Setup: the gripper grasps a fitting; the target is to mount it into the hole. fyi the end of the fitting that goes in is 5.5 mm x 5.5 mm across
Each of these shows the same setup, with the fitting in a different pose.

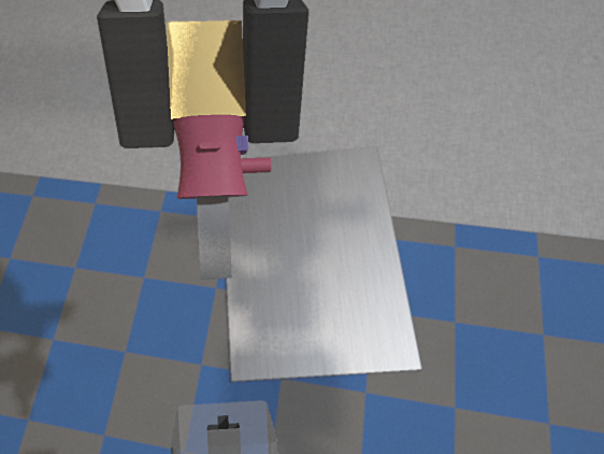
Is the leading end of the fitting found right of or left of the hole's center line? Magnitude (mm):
0 mm
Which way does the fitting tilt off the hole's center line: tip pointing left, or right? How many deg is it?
0°
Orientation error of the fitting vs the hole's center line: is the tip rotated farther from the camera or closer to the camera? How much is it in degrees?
0°
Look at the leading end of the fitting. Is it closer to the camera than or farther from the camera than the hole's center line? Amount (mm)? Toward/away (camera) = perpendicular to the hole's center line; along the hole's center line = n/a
0 mm
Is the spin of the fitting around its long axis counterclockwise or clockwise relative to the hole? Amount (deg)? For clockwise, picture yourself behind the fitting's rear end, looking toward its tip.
0°
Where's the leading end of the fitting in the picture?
(216, 276)
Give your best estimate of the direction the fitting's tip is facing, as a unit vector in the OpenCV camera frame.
[0.05, 1.00, 0.05]

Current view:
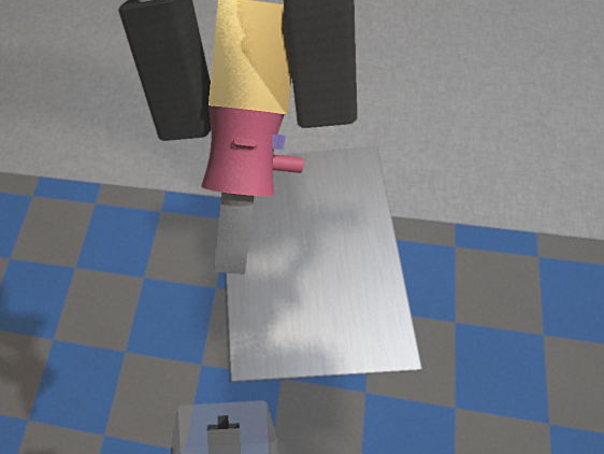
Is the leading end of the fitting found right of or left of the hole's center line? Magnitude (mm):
2 mm right
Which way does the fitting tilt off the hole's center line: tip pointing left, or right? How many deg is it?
8° left
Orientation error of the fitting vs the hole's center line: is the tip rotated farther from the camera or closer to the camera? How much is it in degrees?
11° farther
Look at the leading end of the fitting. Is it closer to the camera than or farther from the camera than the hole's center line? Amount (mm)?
0 mm
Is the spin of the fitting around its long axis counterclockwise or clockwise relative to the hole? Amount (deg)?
1° counterclockwise
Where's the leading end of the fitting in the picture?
(228, 268)
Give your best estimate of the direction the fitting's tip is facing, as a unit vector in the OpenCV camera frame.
[-0.11, 0.97, 0.23]

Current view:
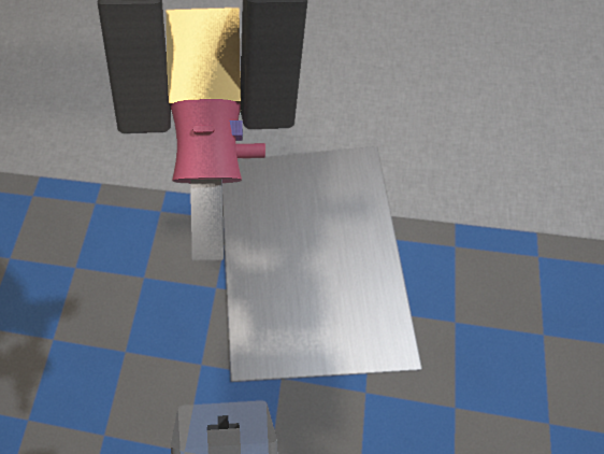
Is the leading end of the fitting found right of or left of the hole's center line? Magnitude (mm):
1 mm left
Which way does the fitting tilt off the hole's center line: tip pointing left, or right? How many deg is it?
2° left
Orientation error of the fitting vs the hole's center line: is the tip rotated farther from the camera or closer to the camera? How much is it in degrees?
1° closer
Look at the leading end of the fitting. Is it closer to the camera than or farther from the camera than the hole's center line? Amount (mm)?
2 mm farther
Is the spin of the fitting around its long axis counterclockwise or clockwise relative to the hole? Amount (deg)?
4° clockwise
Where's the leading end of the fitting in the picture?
(208, 259)
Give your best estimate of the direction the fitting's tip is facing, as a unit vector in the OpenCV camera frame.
[0.02, 1.00, 0.03]

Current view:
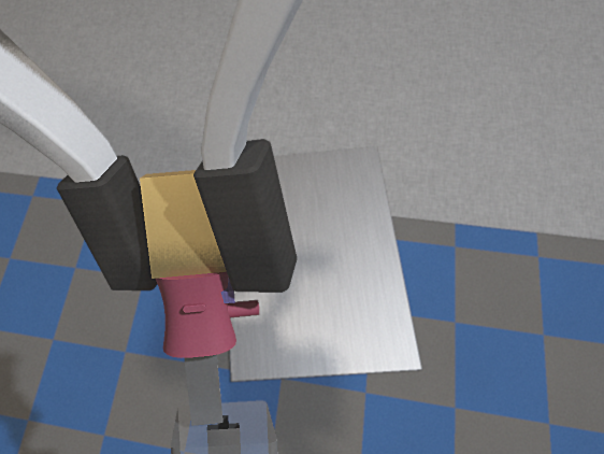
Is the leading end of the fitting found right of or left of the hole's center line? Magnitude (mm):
3 mm left
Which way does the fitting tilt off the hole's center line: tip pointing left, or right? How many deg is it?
3° right
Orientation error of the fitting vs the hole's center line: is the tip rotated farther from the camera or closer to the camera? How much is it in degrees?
10° farther
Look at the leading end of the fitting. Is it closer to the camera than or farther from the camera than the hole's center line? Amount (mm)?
1 mm closer
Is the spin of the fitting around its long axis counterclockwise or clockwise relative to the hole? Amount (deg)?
0°
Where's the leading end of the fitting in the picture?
(207, 415)
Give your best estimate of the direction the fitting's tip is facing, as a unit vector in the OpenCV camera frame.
[0.08, 0.97, 0.22]

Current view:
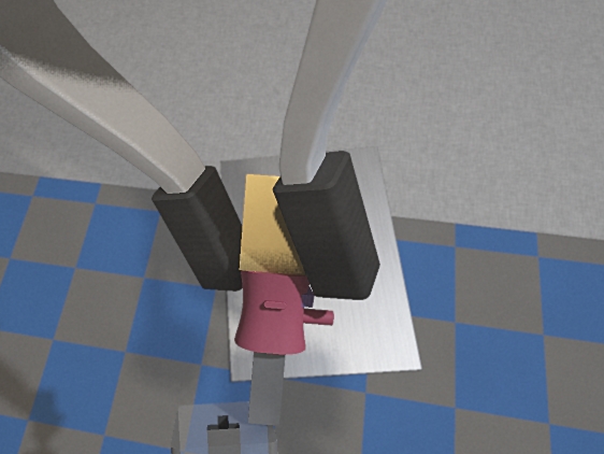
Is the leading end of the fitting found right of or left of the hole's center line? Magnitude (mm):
7 mm right
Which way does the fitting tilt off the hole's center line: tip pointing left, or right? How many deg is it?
7° left
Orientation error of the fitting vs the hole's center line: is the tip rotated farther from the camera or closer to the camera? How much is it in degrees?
5° farther
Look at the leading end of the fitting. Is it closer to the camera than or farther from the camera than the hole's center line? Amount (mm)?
0 mm
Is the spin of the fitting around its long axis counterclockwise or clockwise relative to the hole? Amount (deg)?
5° clockwise
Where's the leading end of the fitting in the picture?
(263, 417)
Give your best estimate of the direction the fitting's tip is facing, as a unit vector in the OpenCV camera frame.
[-0.07, 0.99, 0.13]

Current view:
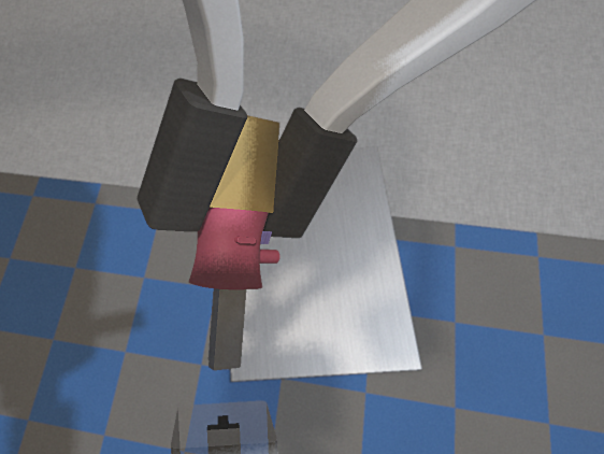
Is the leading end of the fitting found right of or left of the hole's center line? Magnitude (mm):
0 mm
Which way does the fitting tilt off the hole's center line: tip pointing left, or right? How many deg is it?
7° left
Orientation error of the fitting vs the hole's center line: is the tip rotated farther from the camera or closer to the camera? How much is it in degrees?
1° closer
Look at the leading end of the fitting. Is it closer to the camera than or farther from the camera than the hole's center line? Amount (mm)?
2 mm closer
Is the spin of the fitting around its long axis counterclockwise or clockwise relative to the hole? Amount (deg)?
29° counterclockwise
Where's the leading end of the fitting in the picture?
(219, 364)
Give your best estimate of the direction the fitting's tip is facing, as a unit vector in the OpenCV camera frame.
[-0.07, 1.00, 0.03]

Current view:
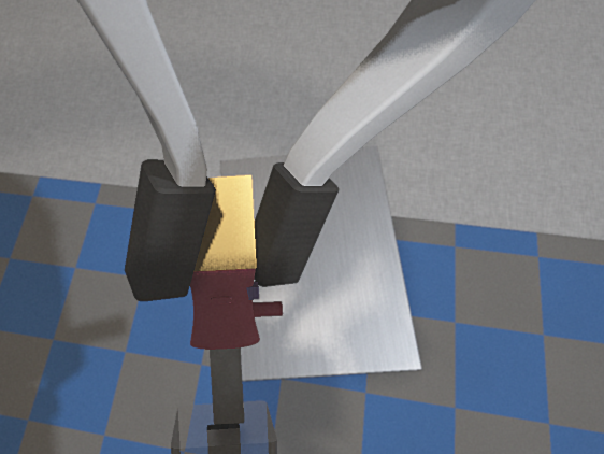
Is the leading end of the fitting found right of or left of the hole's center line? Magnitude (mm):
1 mm right
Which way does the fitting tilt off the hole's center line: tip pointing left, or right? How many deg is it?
1° right
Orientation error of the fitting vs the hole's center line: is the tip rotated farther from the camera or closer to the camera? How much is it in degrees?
0°
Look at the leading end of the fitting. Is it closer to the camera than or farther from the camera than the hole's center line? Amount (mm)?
0 mm
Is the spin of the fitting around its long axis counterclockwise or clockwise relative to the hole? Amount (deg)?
4° clockwise
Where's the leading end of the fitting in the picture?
(229, 417)
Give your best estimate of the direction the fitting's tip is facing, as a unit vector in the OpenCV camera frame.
[0.06, 1.00, 0.05]

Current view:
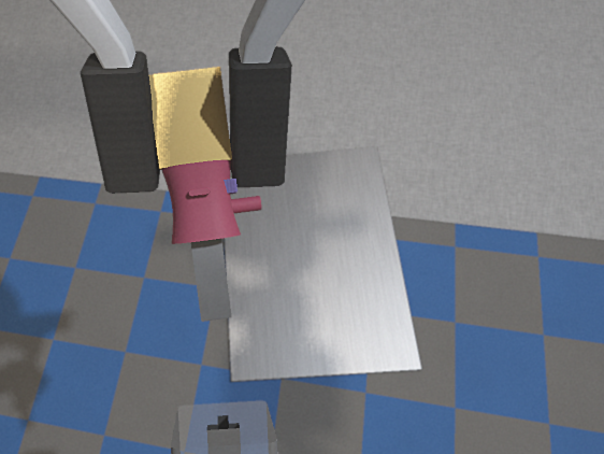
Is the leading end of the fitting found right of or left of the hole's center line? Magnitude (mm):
0 mm
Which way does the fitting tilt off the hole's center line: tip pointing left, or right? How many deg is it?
5° right
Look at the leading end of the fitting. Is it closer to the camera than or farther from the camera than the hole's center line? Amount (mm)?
1 mm farther
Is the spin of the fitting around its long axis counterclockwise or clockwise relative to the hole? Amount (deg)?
0°
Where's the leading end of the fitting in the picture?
(216, 316)
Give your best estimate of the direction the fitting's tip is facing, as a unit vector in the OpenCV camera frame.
[0.13, 0.99, 0.05]
